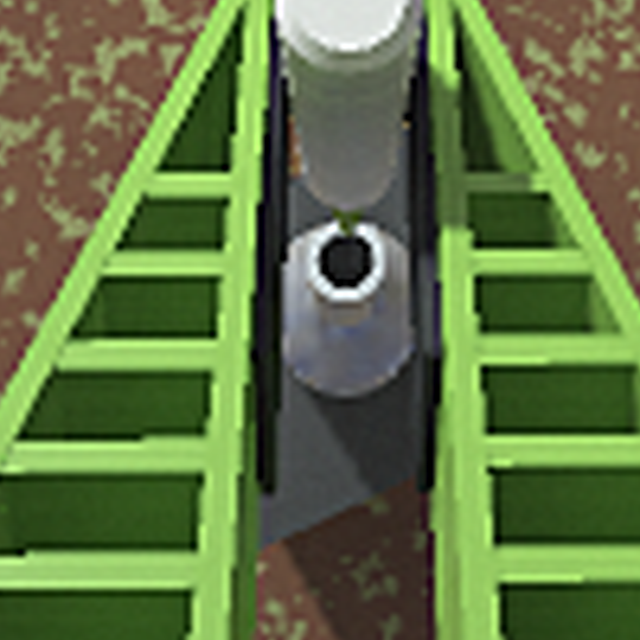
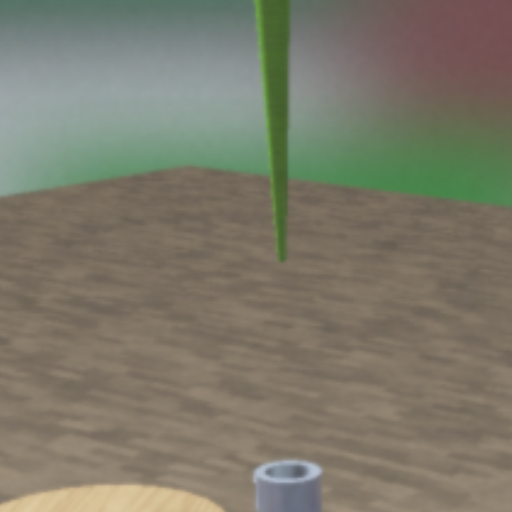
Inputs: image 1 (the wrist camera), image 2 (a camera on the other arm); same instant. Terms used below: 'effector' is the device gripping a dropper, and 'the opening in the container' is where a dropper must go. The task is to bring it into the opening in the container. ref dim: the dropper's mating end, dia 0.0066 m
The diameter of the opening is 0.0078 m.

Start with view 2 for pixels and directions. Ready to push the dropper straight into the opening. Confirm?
Yes. It's lined up and straight, so slide it straight in.
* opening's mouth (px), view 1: [346, 260]
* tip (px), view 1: [348, 232]
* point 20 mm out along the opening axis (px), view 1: [345, 244]
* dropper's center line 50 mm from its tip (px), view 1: [348, 168]
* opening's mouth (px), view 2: [288, 471]
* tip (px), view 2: [282, 261]
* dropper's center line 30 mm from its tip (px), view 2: [274, 62]
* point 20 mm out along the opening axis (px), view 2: [283, 354]
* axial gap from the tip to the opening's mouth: 35.2 mm
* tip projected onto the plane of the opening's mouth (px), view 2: [290, 471]
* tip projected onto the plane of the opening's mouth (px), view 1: [347, 262]
